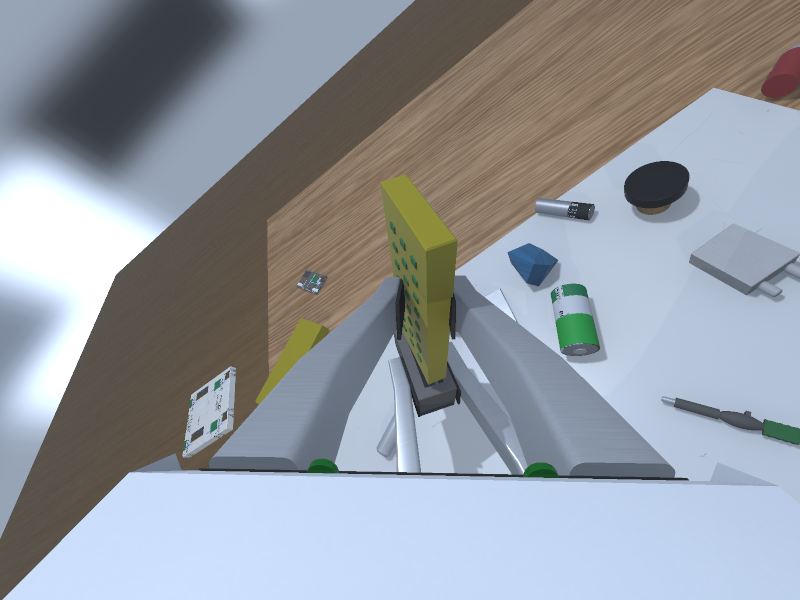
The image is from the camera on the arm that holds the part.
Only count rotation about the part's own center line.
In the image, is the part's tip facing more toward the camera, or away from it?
Away
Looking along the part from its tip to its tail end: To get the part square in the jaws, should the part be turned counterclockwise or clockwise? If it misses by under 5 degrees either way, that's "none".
Counterclockwise
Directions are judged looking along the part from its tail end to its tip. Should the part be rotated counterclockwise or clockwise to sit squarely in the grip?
Clockwise
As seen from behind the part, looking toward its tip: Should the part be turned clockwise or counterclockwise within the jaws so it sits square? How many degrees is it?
Clockwise, 23.6 degrees
